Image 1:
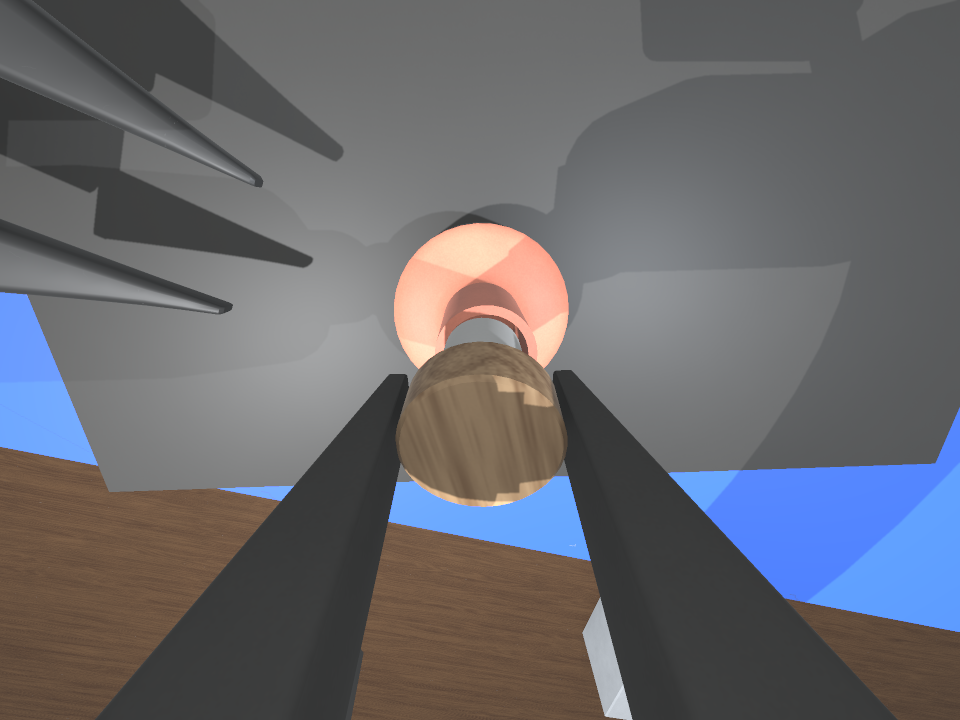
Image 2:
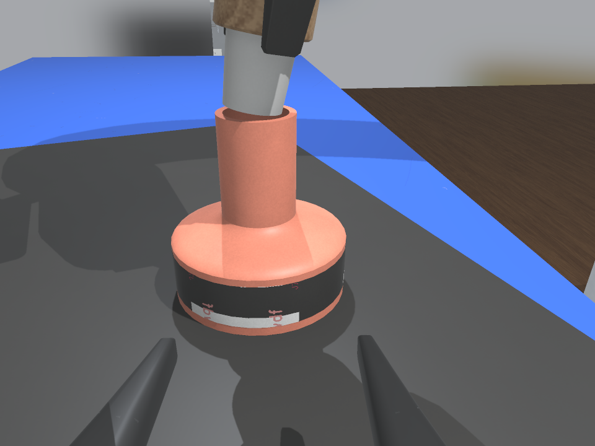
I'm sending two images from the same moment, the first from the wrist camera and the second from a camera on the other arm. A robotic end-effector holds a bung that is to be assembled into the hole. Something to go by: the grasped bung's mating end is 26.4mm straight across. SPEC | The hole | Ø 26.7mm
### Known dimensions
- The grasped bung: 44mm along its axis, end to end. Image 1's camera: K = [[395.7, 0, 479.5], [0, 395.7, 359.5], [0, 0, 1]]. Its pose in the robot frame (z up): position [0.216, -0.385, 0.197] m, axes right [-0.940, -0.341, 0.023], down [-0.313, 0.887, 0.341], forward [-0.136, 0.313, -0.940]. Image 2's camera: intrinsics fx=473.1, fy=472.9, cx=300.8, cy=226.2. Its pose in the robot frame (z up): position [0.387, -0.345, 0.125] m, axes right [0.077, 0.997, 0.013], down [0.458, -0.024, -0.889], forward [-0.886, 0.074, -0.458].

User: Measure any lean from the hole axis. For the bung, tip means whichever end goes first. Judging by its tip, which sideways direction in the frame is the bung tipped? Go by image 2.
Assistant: Left
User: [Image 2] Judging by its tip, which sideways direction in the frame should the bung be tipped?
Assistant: Right
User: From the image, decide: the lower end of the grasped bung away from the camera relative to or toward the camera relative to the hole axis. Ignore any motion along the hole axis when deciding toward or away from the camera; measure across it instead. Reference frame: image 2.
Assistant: toward
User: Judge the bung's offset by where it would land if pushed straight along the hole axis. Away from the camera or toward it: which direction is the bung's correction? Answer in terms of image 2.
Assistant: Away from the camera.
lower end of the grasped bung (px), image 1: (482,352)
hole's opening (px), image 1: (486,355)
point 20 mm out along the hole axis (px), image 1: (489,380)
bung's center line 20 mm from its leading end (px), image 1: (482,388)
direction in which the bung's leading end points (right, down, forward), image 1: [0.01, -0.49, 0.87]
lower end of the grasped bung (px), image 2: (252,107)
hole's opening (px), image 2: (256,111)
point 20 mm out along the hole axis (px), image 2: (254,59)
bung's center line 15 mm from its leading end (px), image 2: (257,68)
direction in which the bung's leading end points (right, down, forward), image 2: [-0.18, 0.89, 0.42]
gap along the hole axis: 2 mm
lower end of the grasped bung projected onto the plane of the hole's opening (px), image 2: (252,112)
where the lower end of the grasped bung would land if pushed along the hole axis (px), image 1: (482,350)
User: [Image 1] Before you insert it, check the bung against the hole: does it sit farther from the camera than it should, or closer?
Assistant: Closer
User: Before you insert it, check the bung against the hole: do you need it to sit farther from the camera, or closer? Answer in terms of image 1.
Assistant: Farther
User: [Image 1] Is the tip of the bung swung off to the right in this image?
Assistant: Yes.
